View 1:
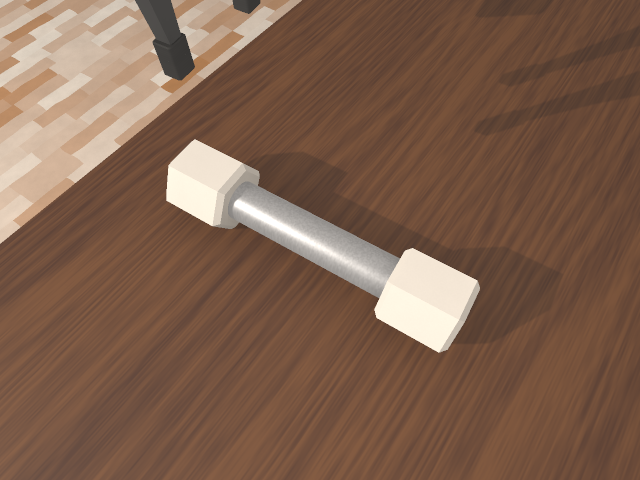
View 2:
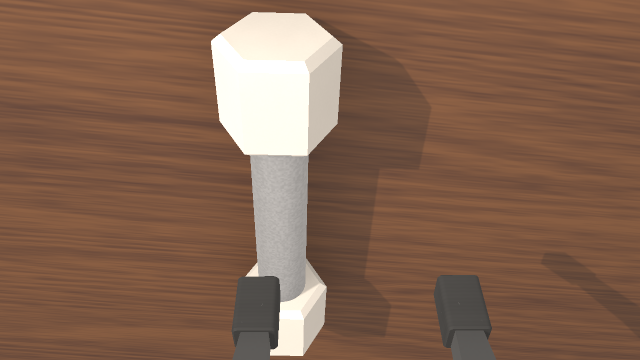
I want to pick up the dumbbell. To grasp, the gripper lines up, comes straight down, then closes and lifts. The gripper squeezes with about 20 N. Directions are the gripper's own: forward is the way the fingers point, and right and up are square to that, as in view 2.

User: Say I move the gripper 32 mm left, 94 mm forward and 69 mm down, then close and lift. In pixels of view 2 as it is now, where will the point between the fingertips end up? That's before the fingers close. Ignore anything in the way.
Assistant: [273, 213]

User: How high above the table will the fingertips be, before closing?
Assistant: 14 mm

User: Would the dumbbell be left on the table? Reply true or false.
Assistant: false

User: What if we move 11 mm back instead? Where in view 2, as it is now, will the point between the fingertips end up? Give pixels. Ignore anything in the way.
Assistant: [360, 321]

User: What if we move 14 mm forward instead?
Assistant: [354, 245]

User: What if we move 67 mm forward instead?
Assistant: [347, 131]

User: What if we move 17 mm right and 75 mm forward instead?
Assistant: [394, 117]

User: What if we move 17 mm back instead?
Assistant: [361, 344]

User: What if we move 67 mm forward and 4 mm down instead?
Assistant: [346, 139]

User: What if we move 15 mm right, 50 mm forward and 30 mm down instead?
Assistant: [388, 225]

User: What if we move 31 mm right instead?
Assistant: [474, 284]
